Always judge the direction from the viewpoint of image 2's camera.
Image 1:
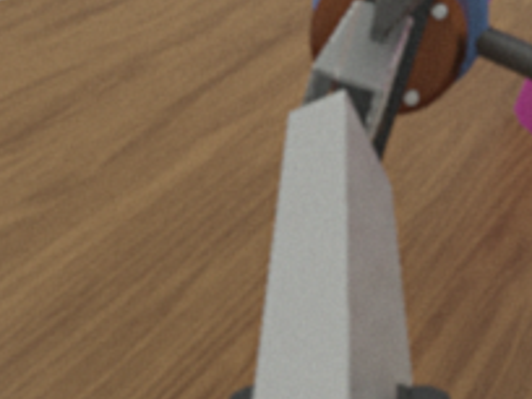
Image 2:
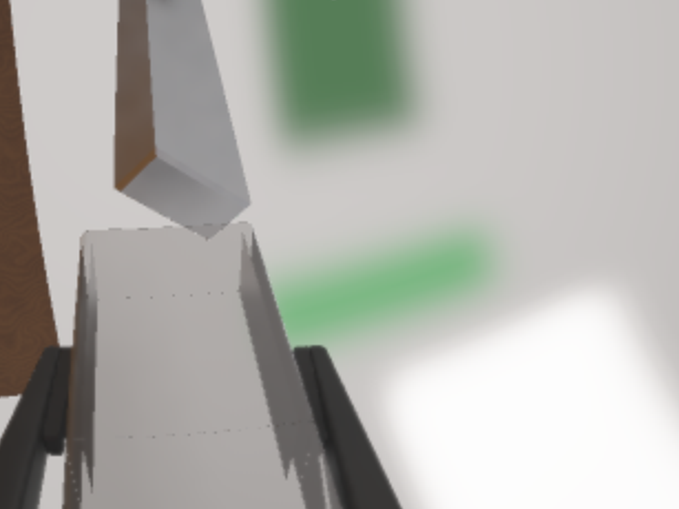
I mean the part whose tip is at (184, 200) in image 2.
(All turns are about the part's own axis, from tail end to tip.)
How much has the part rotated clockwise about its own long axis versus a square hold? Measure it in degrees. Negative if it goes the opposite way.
24.3
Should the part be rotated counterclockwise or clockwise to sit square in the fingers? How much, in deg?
24.3° counterclockwise
